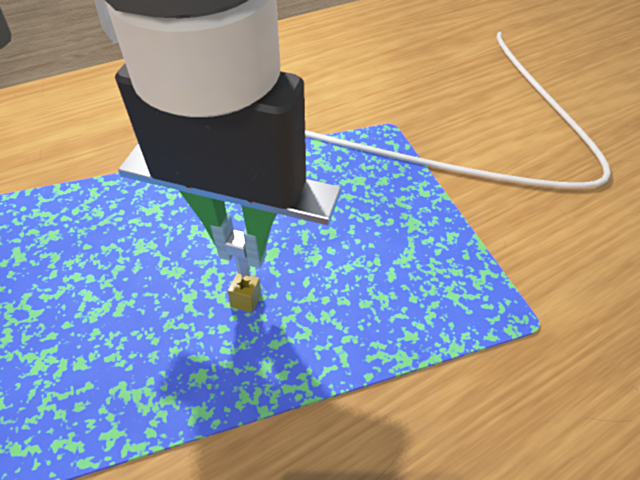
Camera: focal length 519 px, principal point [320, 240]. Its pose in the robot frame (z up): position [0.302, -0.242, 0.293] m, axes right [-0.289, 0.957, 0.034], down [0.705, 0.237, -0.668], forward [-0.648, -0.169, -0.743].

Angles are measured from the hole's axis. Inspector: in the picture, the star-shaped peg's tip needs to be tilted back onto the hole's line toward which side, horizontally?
Left
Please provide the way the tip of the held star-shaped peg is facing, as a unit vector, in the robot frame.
[-0.08, 0.01, -1.00]
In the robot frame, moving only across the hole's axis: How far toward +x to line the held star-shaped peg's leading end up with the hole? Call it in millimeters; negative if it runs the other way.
2.7
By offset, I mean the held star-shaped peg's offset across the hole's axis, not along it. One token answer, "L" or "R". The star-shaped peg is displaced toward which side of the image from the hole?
R
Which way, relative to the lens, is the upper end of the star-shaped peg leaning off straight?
Toward the lens
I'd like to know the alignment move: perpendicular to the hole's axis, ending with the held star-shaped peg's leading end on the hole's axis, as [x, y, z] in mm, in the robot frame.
[2.7, -0.1, 0.0]
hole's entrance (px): [243, 283]
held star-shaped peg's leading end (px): [244, 273]
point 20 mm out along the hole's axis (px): [241, 264]
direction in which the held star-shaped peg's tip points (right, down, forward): [0.00, 0.61, 0.79]
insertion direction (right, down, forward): [-0.03, 0.67, 0.74]
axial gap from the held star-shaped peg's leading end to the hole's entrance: 8.4 mm
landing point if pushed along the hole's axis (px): [245, 280]
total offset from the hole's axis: 2.7 mm
